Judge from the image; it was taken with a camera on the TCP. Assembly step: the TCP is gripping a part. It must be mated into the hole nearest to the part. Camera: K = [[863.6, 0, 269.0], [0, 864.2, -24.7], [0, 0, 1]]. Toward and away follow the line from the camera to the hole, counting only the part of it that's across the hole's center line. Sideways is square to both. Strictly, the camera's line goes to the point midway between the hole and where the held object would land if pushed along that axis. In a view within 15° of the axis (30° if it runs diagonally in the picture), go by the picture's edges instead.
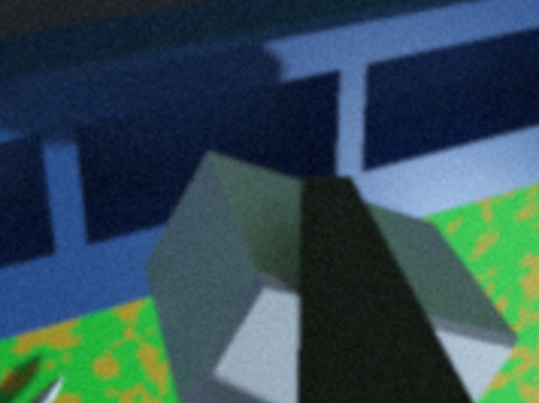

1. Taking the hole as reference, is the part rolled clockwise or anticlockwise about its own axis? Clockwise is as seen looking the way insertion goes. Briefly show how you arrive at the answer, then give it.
Across its leading end, its midline runs from (267, 283) to (322, 191)
Matched to the hole, that would run from (294, 283) to (295, 190)
So it's rolled about 30° clockwise
Final answer: Clockwise

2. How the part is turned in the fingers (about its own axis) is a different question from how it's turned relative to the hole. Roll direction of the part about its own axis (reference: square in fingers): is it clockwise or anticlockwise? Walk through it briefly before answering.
Across its leading end, its midline runs from (267, 283) to (322, 191)
Square in the fingers, that would run from (294, 283) to (295, 190)
So it's rolled about 30° clockwise
Final answer: Clockwise

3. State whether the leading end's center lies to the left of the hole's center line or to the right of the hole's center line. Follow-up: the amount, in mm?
Right, 2.6 mm

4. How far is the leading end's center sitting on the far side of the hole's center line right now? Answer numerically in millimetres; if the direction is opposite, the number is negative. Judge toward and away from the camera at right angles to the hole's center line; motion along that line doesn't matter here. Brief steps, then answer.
Leading end at (294, 238), hole at (217, 155)
Gap along the axis ≈ 12.7 mm
Pushed straight in, it lands at (257, 182)
Its miss has a component of 45.1 px further from the camera
Scale that way ≈ 5.69 px/mm
Offset = 45.1 / 5.69 = 7.9 mm
Final answer: +7.9

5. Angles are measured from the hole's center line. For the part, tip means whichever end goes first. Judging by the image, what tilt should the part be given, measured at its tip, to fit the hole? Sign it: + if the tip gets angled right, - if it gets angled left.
-5°

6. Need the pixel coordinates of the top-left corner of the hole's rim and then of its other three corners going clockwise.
(74, 126), (340, 68), (337, 179), (87, 246)

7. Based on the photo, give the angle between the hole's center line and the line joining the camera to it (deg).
39°

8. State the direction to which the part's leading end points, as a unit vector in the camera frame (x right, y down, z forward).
[-0.29, -0.37, 0.88]

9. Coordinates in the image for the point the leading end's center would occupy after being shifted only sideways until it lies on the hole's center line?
(251, 210)

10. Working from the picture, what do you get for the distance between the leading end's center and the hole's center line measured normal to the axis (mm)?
8.3 mm
